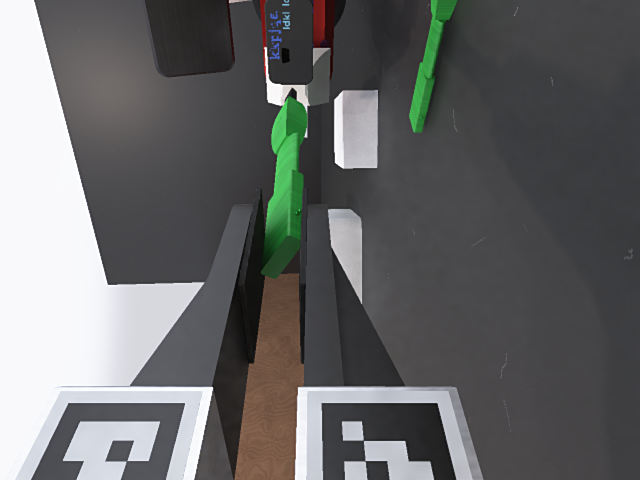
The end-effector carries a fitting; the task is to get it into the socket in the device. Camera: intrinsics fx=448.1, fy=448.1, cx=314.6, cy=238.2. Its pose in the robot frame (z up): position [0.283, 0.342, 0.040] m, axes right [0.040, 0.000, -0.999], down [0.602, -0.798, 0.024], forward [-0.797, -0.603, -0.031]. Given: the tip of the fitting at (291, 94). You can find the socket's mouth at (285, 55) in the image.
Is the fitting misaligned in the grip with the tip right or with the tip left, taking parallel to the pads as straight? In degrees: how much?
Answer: 1° left
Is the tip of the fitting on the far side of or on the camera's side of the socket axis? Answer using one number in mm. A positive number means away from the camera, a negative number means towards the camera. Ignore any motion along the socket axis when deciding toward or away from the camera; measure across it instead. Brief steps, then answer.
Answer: Tip at (291, 94), socket at (285, 55)
Gap along the axis ≈ 28.7 mm
Pushed straight in, it lands at (294, 68)
Its miss has a component of 10.9 px away from the camera
Scale that way ≈ 2.74 px/mm
Offset = 10.9 / 2.74 = 4.0 mm
Final answer: 4.0
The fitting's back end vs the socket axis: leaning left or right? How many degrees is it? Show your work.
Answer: Tip at (291, 94)
50 mm back along its center line: (286, 174)
If it were straight, that would be at (283, 166)
The difference has a component of 4.6 px right
At about 4.17 px/mm, that's 4.6 / 4.17 = 1.1 mm
Its back end leans asin(1.1 / 50) = 1° that way, so its tip points left
Final answer: 1° right
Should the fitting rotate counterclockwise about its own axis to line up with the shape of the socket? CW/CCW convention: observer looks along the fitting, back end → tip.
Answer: yes
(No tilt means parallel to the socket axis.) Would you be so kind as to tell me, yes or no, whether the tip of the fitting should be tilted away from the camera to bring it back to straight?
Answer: Yes
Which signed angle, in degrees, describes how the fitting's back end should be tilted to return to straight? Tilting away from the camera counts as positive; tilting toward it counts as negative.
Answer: -2°
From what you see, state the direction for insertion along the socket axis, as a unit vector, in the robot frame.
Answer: [-1.00, 0.00, -0.04]
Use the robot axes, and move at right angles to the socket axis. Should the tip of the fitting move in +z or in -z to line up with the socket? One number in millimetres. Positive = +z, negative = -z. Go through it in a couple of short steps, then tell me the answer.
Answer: Move right ≈ -3.9 mm, along [0.04, -0.18, -0.98]
Move away from the camera ≈ -4.0 mm, along [-0.01, -0.98, 0.18]
z: -3.9 × -0.98 + -4.0 × 0.18 = 3.1 mm
Final answer: 3.1
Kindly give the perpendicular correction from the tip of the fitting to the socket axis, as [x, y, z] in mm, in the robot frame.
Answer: [-0.1, 4.6, 3.1]
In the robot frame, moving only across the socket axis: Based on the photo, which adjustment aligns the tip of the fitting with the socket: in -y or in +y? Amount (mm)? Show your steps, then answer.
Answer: Move right ≈ -3.9 mm, along [0.04, -0.18, -0.98]
Move away from the camera ≈ -4.0 mm, along [-0.01, -0.98, 0.18]
y: -3.9 × -0.18 + -4.0 × -0.98 = 4.6 mm
Final answer: 4.6 mm +y
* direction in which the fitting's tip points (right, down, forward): [-0.02, -0.64, 0.77]
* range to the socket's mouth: 18.1 cm
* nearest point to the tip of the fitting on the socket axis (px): (281, 80)
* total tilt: 3°
